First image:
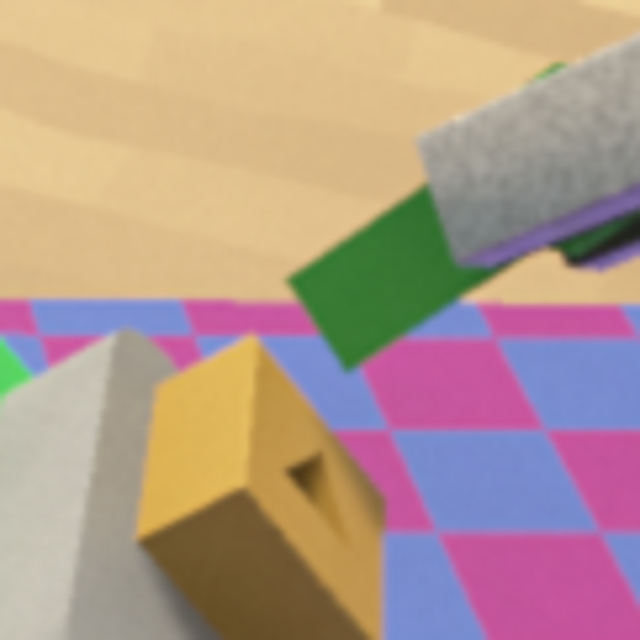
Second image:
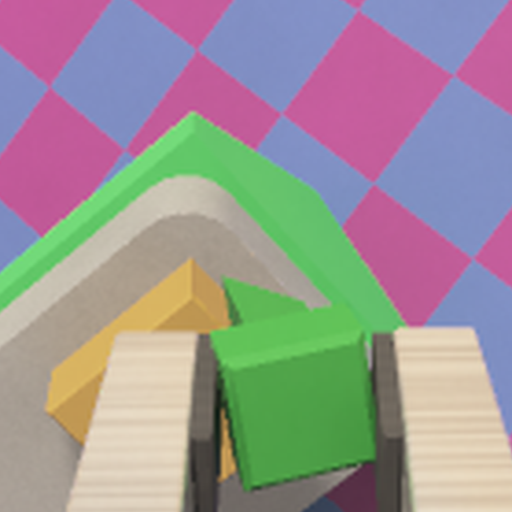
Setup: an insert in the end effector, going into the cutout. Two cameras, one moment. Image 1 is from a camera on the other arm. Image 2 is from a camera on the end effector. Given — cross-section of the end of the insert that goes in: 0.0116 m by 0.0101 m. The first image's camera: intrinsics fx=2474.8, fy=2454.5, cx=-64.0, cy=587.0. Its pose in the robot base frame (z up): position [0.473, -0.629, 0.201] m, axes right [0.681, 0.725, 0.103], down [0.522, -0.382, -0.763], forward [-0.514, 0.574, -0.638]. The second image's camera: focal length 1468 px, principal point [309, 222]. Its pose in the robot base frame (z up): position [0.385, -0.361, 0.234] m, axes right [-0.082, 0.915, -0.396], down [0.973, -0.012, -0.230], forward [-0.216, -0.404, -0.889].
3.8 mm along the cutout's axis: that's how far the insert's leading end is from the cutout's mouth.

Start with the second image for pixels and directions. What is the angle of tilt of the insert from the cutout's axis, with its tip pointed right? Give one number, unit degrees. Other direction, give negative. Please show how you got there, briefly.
Tip at [254, 312]
30 mm back along its center line: [297, 398]
If it were straight, that would be at [266, 429]
The difference has a component of 31.5 px right
At about 9.01 px/mm, that's 31.5 / 9.01 = 3.5 mm
Its rear end leans asin(3.5 / 30) = 7° that way, so its tip points left
Answer: -7

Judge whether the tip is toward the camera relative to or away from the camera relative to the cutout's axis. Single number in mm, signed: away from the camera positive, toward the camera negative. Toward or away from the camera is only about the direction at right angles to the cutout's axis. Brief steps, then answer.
The second image: tip at [254, 312], cutout at [178, 414]
The first image: tip at [321, 326], cutout at [319, 491]
Let g be the gap along the axis, d the offset away from the second image's camera, and s the offset to the right in the second image
s ≈ 10.6 mm
In the second image it looks -13.0 mm out along the axis: 0.49 g + 0.87 d - 0.05 s = -13.0
In the first image it looks 7.9 mm out along the axis: 0.94 g - 0.04 d + 0.34 s = 7.9
Solving: g = 3.9 mm, d = -16.5 mm
Answer: -16.5

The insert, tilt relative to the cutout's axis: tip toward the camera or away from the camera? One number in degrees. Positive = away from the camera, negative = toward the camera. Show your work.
Tip at [254, 312]
30 mm back along its center line: [297, 398]
If it were straight, that would be at [266, 429]
The difference has a component of 27.9 px toward the camera
At about 7.95 px/mm, that's 27.9 / 7.95 = 3.5 mm
Its rear end leans asin(3.5 / 30) = 7° that way, so its tip points away from the camera
Answer: 7

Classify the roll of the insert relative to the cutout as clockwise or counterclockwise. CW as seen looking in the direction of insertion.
clockwise
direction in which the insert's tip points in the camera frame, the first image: [-0.78, 0.52, 0.36]
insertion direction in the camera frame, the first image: [-0.77, 0.41, 0.48]
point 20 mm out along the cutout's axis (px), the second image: [178, 495]
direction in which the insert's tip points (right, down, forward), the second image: [-0.19, -0.26, 0.95]
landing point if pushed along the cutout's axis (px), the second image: [252, 299]
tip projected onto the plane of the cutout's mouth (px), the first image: [290, 343]

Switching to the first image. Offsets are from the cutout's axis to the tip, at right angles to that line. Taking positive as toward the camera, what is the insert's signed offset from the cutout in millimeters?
-13.2 mm

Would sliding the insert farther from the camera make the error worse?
Yes

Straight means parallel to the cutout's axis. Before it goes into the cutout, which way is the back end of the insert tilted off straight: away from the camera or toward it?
The back end is tilted 8° away from the camera.

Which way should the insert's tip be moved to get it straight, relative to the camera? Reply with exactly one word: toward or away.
away
